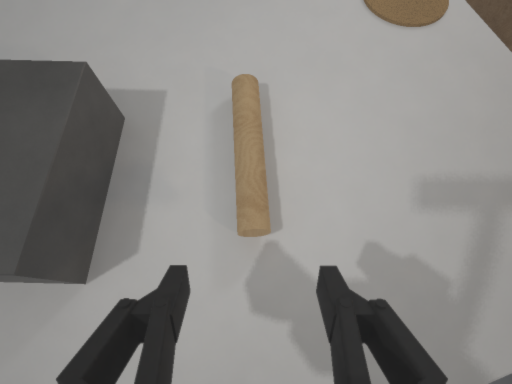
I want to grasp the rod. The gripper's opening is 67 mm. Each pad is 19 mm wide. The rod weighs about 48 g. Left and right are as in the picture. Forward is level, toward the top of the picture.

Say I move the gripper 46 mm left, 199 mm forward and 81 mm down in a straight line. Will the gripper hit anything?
Yes.
